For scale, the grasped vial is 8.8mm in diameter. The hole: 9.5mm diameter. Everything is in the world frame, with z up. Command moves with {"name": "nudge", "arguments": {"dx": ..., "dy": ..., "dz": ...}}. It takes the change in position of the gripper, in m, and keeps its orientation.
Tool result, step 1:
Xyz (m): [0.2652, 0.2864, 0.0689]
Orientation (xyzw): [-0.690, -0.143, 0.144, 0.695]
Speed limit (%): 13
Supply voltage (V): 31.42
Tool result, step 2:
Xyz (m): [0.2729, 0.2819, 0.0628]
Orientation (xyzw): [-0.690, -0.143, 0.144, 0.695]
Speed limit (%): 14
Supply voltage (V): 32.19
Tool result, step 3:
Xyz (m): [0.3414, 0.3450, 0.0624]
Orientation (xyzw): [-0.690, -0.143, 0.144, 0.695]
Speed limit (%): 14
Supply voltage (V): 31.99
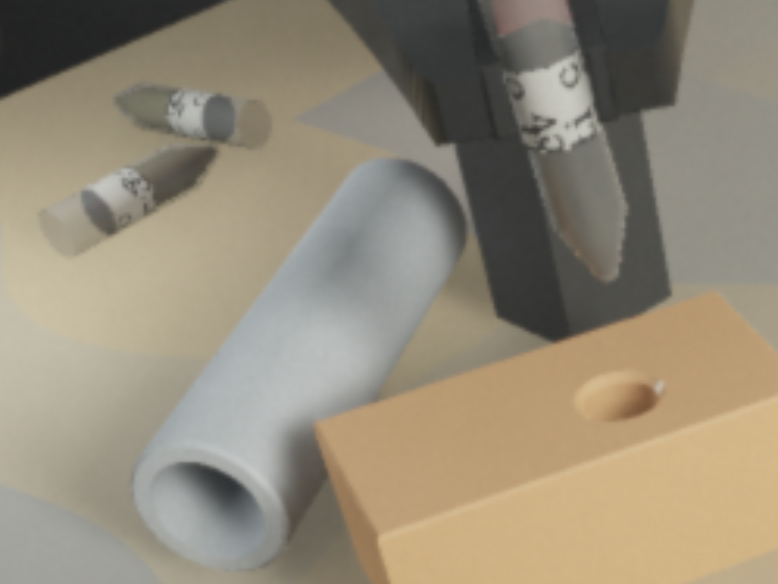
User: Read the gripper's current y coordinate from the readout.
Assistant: 0.3450 m
